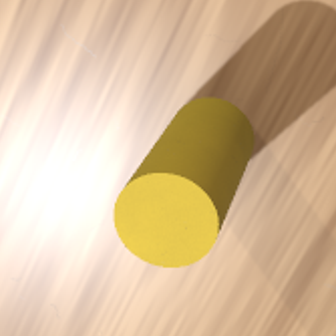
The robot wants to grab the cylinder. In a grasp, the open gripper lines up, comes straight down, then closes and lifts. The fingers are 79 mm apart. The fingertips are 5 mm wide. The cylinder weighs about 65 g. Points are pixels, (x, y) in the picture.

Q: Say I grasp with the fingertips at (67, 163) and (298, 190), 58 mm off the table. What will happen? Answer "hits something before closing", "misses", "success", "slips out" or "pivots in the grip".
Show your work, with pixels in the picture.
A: Way in: clear.
The fingers overlap it by 23 mm from their tips.
Width at the pads: 32 mm
Once gripped, the pads press on it about 15° from head-on.
Weight: about 65 g
Center of mass: (191, 175), 6 mm horizontally from the middle of where it's gripped
The pads can hold that.
Answer: success
